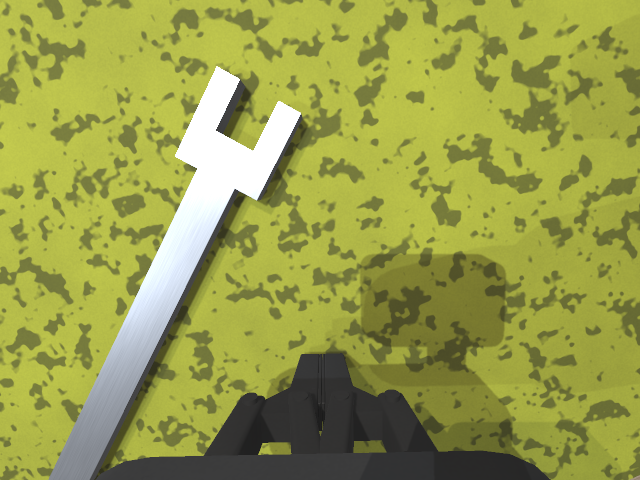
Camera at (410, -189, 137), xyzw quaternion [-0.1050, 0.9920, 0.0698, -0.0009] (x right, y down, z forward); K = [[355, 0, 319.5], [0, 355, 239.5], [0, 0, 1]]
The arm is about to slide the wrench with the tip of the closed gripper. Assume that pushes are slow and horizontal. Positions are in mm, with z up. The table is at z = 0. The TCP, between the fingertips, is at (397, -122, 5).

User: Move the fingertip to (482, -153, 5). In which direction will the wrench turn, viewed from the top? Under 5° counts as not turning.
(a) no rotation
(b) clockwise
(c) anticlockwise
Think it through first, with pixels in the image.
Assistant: The push goes from (322, 364) to (120, 245).
In the image, it goes mostly left.
The center of mass is at (166, 287).
The push's line passes above the center of mass.
Pushing left, above the center of mass, turns it counterclockwise.
Answer: c
